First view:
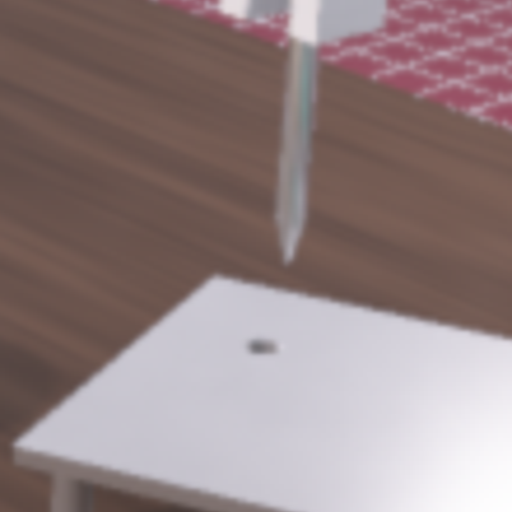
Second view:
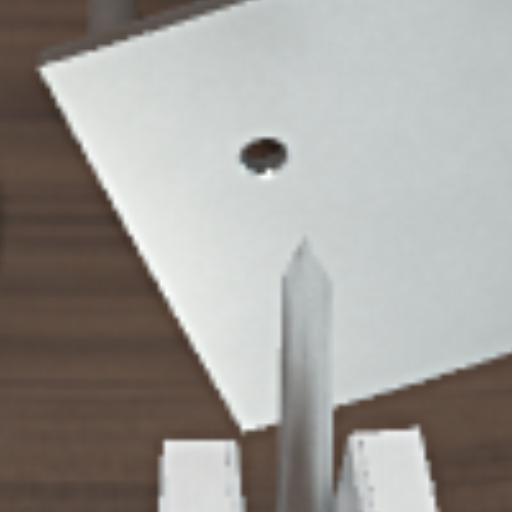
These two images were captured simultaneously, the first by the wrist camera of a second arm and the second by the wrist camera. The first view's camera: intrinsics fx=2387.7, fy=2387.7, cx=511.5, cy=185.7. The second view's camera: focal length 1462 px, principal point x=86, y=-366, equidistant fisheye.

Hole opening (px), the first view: x=262, y=346
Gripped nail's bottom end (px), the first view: x=287, y=262
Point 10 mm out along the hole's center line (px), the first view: x=266, y=279
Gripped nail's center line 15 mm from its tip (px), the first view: x=295, y=152
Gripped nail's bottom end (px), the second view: x=304, y=240
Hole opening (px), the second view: x=264, y=158
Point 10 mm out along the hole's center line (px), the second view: x=274, y=229
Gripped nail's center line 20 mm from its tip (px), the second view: x=305, y=386
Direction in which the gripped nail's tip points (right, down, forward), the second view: [0.12, -0.21, 0.97]
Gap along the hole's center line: 0.0130 m
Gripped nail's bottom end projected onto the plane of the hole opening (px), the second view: x=288, y=147
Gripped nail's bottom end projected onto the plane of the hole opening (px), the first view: x=281, y=349
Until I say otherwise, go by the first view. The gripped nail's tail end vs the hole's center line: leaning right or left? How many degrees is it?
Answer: 1 deg right
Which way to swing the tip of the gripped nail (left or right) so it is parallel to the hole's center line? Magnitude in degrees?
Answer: 1 deg right
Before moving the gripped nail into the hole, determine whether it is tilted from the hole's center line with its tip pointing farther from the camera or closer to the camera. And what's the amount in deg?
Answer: 11 deg closer
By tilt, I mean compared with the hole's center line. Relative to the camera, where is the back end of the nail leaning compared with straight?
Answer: Away from the camera
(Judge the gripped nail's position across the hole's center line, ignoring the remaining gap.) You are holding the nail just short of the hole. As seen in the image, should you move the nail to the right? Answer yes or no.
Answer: No
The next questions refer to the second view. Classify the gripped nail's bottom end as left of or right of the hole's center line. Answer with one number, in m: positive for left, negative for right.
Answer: -0.0025
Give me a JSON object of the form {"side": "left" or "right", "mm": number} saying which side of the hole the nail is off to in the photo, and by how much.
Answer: {"side": "right", "mm": 2.5}
